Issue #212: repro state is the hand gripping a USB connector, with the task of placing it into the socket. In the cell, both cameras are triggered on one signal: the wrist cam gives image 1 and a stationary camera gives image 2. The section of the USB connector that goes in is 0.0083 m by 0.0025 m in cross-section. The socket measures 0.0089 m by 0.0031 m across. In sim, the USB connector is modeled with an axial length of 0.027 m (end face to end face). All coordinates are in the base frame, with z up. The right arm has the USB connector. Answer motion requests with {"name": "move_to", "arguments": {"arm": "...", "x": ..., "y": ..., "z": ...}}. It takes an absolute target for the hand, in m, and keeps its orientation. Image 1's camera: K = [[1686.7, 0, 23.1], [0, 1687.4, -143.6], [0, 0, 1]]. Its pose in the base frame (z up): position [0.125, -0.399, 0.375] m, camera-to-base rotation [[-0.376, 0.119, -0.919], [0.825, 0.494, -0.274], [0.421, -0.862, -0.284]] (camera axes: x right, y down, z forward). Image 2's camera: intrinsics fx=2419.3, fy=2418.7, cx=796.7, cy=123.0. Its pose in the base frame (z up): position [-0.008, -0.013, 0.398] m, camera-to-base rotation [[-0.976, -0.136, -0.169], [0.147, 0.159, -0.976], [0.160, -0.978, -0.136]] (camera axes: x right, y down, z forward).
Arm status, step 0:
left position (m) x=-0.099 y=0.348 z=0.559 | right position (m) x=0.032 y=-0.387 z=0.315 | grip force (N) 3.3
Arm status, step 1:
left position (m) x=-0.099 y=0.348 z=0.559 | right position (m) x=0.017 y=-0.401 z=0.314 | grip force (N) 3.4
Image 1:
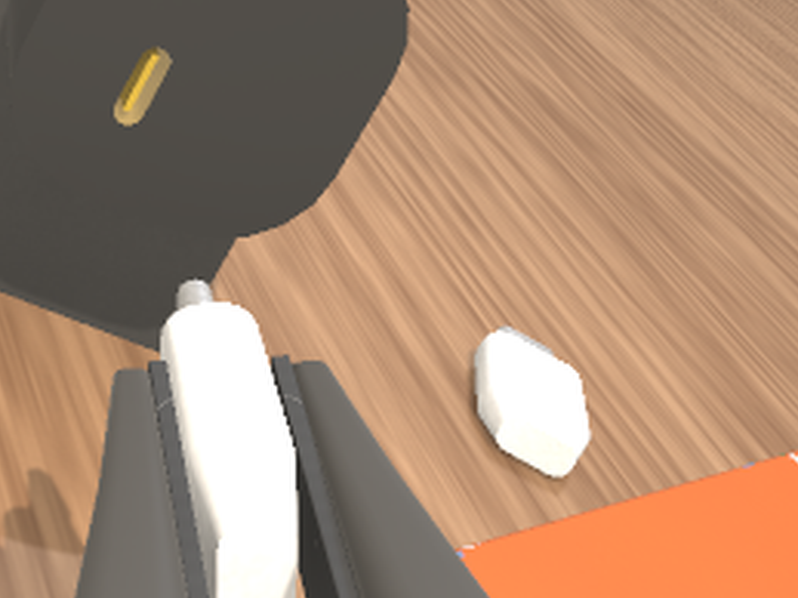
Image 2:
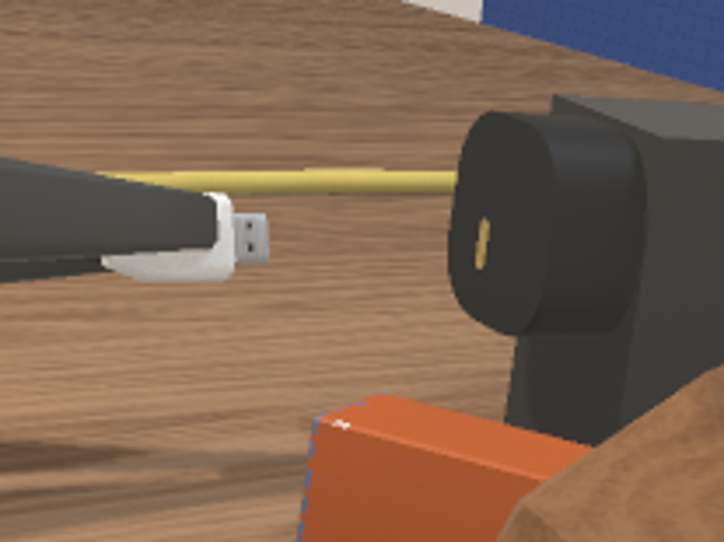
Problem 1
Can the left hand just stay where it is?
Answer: {"name": "move_to", "arguments": {"arm": "left", "x": -0.099, "y": 0.348, "z": 0.559}}
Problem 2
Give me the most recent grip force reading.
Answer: 3.4 N
